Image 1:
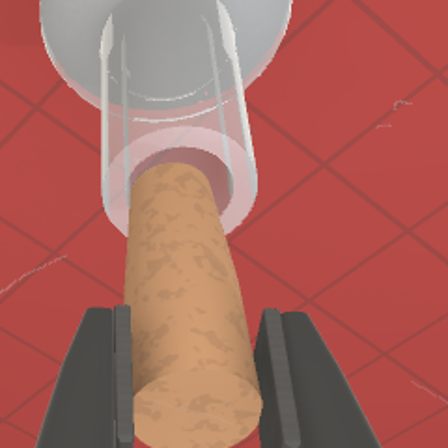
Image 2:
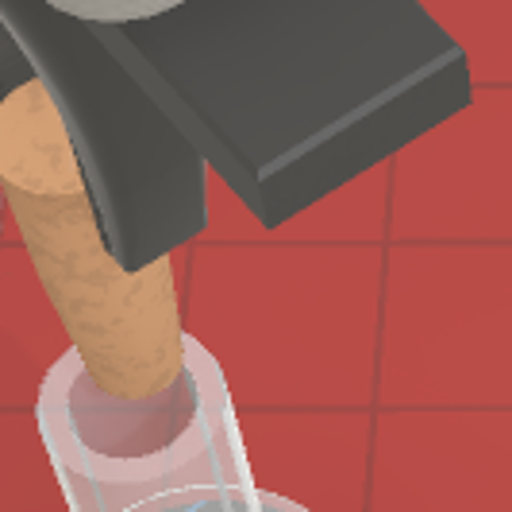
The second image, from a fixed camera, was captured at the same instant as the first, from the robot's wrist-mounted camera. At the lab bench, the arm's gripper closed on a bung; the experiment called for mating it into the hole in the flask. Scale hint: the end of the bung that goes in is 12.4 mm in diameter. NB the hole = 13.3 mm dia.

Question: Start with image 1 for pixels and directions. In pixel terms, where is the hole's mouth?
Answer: (179, 191)
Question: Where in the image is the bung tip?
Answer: (170, 195)
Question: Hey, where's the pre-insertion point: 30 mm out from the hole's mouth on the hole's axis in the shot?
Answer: (193, 367)
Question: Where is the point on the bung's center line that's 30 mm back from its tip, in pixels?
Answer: (190, 381)
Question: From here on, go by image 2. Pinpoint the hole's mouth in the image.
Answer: (131, 402)
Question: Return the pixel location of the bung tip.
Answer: (135, 357)
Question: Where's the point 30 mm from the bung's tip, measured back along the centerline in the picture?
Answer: (72, 164)
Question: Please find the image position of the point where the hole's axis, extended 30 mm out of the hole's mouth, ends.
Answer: (67, 207)
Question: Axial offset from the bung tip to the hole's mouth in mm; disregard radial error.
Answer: 3.8 mm
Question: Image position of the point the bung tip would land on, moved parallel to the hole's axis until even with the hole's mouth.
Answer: (143, 380)
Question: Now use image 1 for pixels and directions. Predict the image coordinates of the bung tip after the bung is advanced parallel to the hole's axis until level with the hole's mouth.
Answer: (168, 176)
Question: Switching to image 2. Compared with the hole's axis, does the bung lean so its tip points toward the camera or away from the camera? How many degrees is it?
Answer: away, 2°
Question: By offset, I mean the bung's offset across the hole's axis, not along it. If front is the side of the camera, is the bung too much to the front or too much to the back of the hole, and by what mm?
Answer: Too much to the back, 2.1 mm.
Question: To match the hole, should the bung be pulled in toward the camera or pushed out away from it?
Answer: Pulled in
